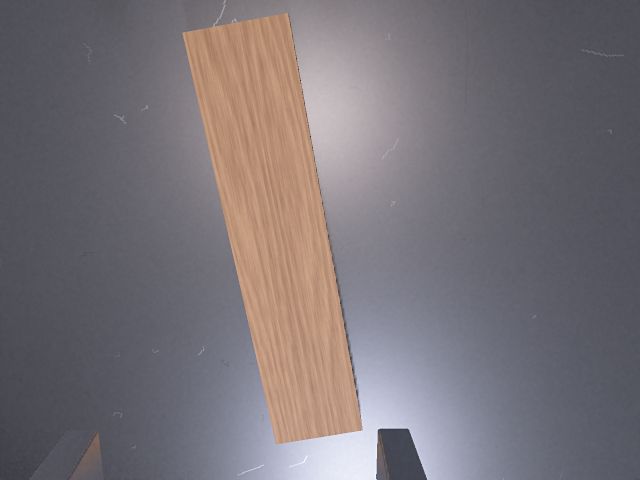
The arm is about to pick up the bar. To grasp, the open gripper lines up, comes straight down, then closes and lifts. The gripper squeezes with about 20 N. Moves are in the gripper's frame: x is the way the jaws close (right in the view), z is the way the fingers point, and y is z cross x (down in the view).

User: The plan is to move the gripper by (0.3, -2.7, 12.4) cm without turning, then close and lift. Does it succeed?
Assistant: Yes.

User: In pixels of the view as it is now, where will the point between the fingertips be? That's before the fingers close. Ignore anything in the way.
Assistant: (276, 237)

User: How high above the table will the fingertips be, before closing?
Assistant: 0.6 cm

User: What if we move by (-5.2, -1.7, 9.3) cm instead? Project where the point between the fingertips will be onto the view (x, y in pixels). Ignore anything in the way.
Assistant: (139, 281)

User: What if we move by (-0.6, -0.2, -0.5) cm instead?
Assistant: (215, 460)
